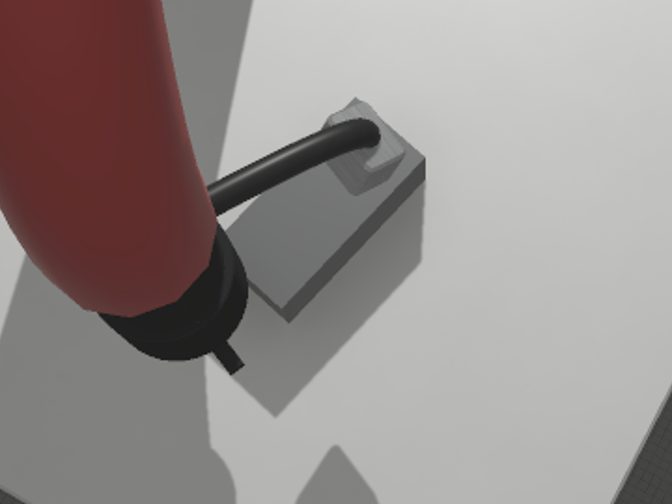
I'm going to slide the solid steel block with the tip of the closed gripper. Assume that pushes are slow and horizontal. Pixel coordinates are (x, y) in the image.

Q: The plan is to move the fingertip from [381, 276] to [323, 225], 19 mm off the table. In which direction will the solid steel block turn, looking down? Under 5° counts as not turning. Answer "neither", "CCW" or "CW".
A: CW
